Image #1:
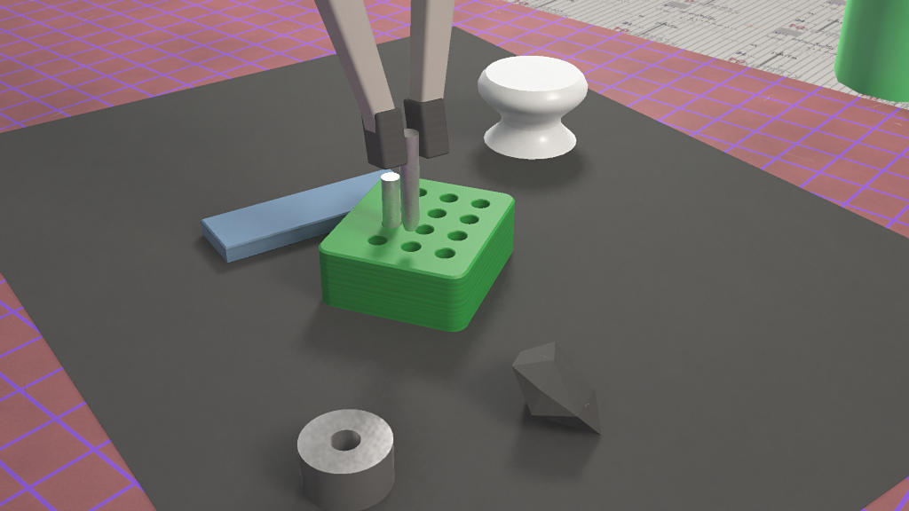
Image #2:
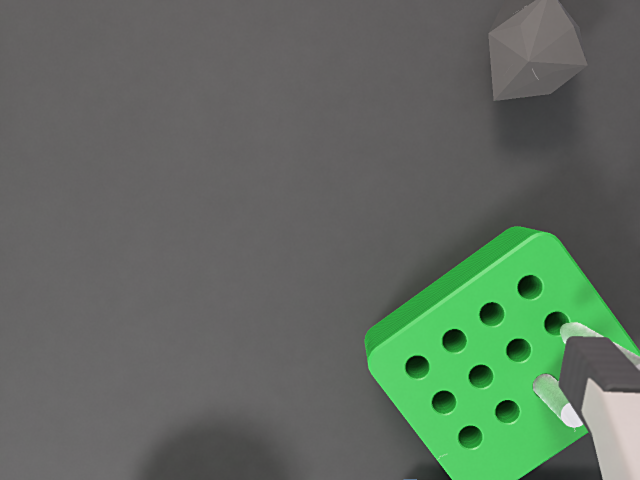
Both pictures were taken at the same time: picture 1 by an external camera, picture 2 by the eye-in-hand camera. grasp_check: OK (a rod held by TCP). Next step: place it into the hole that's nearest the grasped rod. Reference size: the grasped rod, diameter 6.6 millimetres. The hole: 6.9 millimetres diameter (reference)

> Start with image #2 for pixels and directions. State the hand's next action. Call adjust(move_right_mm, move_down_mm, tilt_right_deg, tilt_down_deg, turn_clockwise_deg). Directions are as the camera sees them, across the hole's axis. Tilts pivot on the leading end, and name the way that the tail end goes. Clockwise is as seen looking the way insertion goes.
adjust(0.0, 0.0, 0, 0, 0)
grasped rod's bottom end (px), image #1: (410, 228)
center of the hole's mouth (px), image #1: (411, 246)
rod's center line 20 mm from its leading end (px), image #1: (409, 177)
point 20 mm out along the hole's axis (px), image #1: (409, 196)
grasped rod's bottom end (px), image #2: (568, 331)
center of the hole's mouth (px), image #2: (557, 323)
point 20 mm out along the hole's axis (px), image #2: (590, 344)
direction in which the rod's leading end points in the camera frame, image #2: [0.04, -0.09, 0.99]
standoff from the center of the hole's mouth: 7 mm
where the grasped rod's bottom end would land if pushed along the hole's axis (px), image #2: (557, 324)
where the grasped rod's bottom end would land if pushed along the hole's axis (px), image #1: (410, 246)
